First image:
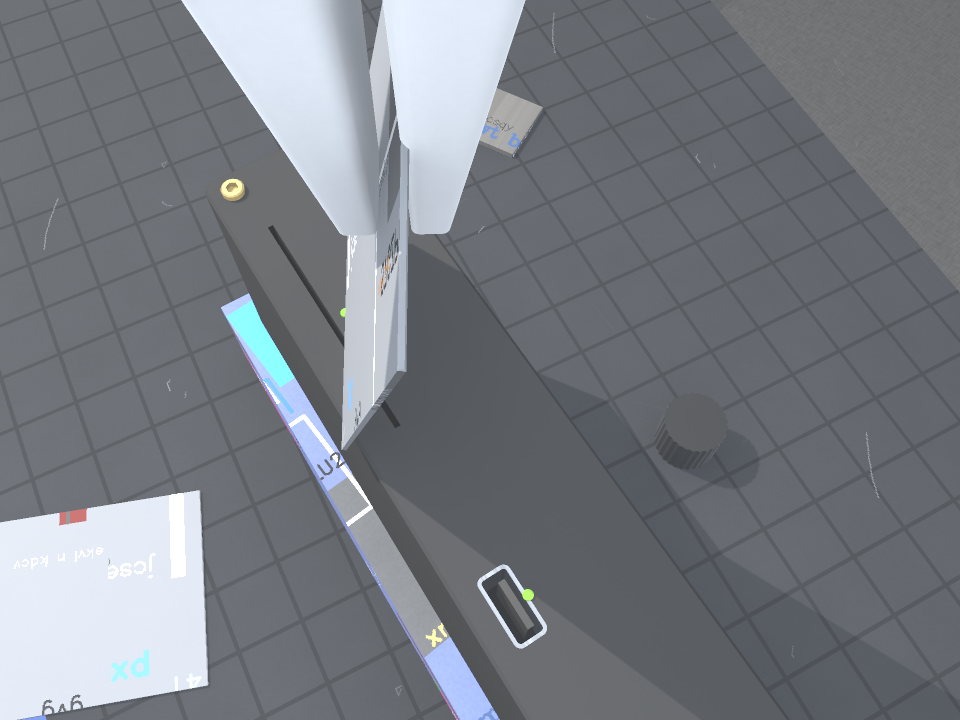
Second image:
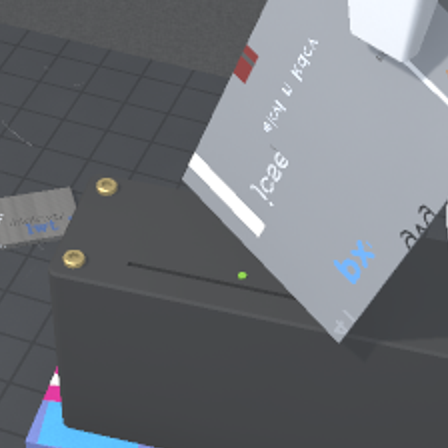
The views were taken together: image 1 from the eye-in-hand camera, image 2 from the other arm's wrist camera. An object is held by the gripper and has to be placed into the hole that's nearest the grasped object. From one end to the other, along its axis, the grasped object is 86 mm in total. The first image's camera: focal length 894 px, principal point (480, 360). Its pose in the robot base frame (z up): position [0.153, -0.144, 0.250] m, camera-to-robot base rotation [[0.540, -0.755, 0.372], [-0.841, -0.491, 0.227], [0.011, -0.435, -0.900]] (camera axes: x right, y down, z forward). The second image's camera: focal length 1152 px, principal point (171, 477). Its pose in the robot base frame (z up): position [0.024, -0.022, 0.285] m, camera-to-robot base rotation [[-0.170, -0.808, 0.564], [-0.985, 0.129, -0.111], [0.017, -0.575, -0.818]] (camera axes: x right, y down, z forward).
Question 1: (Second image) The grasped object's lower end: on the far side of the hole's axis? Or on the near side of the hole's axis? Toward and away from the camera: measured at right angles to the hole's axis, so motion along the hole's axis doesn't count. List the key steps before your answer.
The second image: tip at (259, 259), hole at (238, 286)
The first image: tip at (347, 311), hole at (330, 321)
Let g be the gap along the axis, d the offset away from the second image's camera, and s the offset to the right in the second image
s ≈ 4.2 mm
In the second image it looks 6.5 mm out along the axis: 0.7 g + 0.71 d - 0.01 s = 6.5
In the first image it looks 3.6 mm across the axis (right is positive): 0.92 d + 0.39 s = 3.6
Solving: g = 7.2 mm, d = 2.1 mm
So: Far side
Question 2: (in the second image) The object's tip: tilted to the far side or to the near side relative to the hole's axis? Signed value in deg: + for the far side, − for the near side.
+1
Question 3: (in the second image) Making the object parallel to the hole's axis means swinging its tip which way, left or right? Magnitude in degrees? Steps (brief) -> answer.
Tip at (259, 259)
50 mm back along its center line: (360, 92)
If it were straight, that would be at (280, 71)
The difference has a component of 82.5 px right
At about 5.15 px/mm, that's 82.5 / 5.15 = 16.0 mm
Its top leans asin(16.0 / 50) = 19° that way, so its tip points left
So: Right, 19 degrees
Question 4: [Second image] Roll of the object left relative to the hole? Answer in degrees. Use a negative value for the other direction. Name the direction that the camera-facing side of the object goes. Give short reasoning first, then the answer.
Across its tip, its midline runs from (186, 183) to (335, 338)
Matched to the hole, that would run from (158, 211) to (358, 306)
So it's rolled about 31° left
So: +31
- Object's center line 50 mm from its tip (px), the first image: (372, 227)
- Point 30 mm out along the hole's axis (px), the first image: (306, 238)
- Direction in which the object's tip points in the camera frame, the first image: [-0.21, 0.19, 0.96]
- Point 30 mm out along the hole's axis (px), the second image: (248, 186)
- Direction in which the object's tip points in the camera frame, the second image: [-0.33, 0.50, 0.80]
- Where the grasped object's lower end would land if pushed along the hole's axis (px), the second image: (257, 281)
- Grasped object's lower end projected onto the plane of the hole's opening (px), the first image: (351, 328)
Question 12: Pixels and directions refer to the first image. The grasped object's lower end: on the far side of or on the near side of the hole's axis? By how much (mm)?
Near side, 2.9 mm
